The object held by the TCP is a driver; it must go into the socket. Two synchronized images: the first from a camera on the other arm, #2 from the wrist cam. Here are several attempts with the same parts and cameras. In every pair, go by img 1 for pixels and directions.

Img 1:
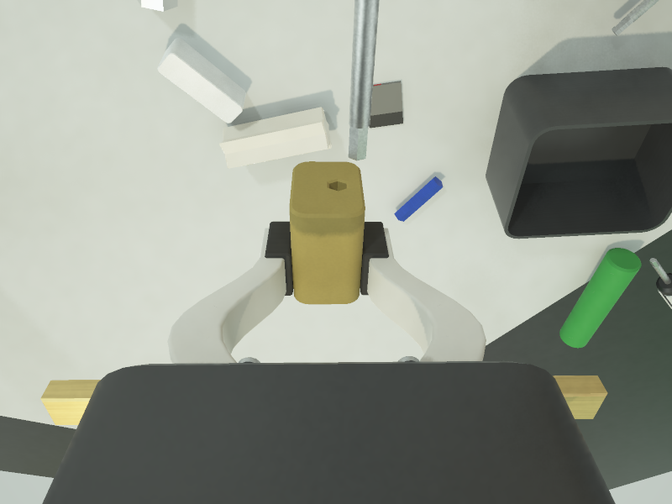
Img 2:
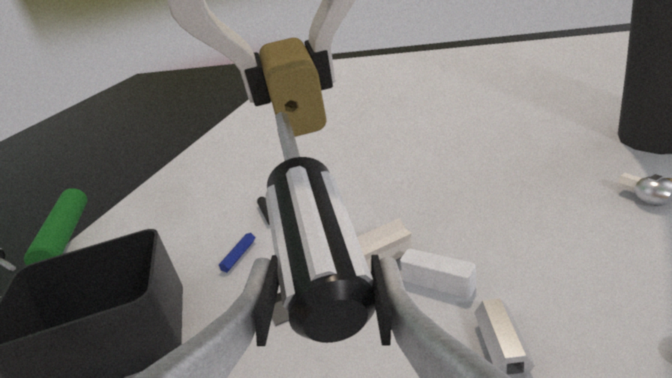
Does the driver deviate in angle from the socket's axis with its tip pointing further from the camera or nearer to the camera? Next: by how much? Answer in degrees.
further, 1 degree
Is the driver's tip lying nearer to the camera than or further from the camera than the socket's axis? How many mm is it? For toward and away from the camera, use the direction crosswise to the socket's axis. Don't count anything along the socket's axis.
nearer, 1.8 mm
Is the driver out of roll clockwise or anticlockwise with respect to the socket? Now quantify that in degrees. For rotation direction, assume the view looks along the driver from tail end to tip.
clockwise, 7 degrees

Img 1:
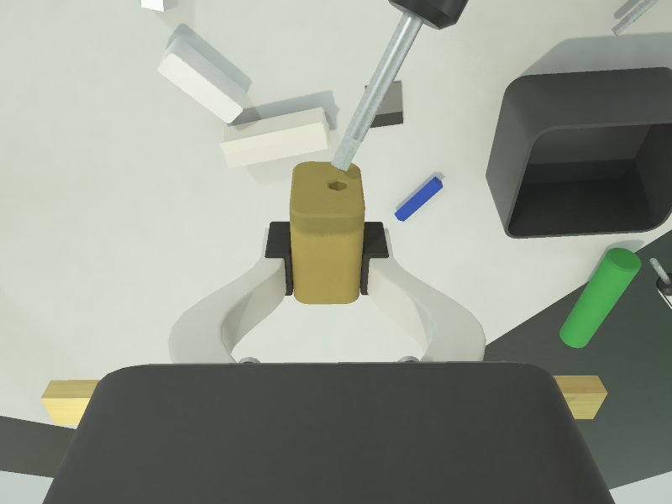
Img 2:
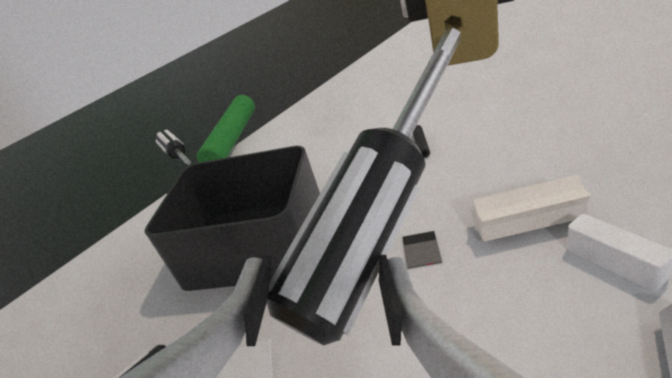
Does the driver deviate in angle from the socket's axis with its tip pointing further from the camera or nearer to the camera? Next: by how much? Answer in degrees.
nearer, 14 degrees
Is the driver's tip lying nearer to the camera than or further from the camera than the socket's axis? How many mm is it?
further, 0.1 mm
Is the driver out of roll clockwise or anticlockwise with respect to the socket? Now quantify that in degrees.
clockwise, 4 degrees
